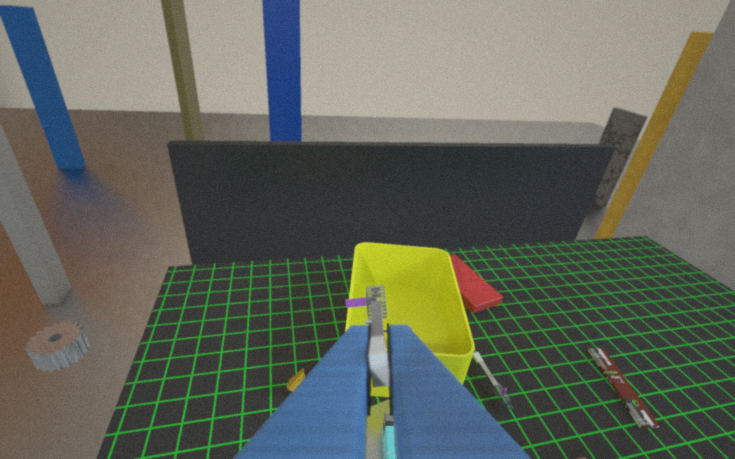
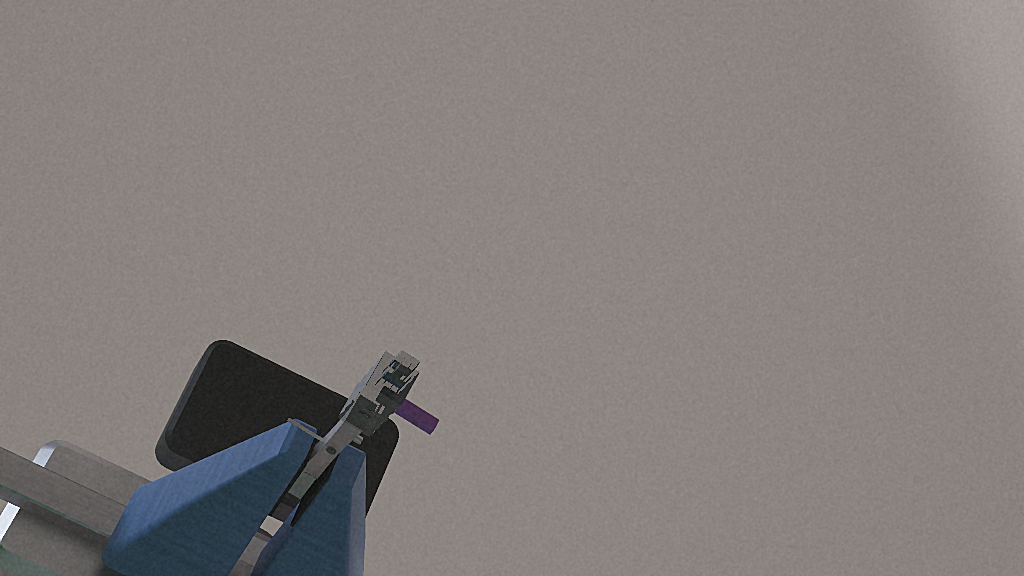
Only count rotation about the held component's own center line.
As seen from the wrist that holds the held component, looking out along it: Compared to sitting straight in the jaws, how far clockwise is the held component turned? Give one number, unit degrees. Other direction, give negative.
-5.3
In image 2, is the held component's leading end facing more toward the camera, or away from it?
Toward
